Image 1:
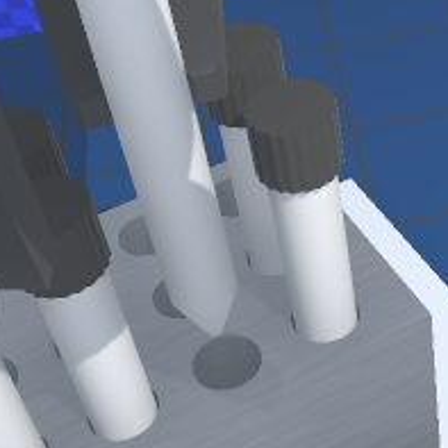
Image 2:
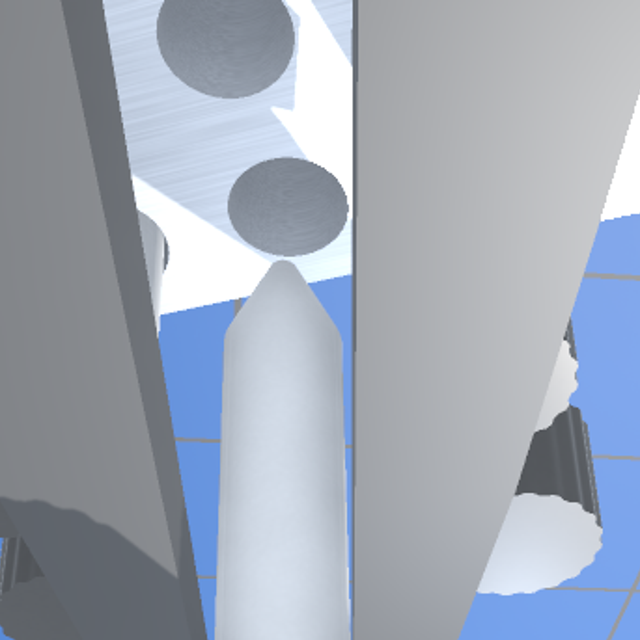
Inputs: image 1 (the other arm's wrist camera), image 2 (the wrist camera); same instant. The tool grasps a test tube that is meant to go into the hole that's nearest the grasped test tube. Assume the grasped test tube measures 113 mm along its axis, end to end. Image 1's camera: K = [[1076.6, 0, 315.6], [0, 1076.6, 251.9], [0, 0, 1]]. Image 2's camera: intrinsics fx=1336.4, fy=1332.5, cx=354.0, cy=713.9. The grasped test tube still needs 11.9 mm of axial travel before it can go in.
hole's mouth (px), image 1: (226,362)
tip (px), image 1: (214,329)
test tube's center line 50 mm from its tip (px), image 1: (167,160)
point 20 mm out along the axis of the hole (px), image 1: (210,304)
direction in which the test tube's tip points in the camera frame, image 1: [0.12, 0.71, 0.69]
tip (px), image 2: (283,271)
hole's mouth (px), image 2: (288,208)
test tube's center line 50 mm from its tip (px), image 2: (282,578)
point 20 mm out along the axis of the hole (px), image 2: (288,314)
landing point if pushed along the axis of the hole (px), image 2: (283,209)
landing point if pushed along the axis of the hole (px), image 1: (224,363)
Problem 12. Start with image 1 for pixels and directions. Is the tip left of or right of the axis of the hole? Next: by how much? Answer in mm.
left, 1 mm
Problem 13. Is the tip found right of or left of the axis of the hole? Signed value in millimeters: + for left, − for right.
+1
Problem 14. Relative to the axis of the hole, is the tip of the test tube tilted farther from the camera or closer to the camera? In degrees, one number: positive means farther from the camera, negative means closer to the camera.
0
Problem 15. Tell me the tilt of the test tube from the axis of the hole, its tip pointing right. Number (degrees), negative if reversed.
0
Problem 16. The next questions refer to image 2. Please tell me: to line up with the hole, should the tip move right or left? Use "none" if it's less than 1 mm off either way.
none
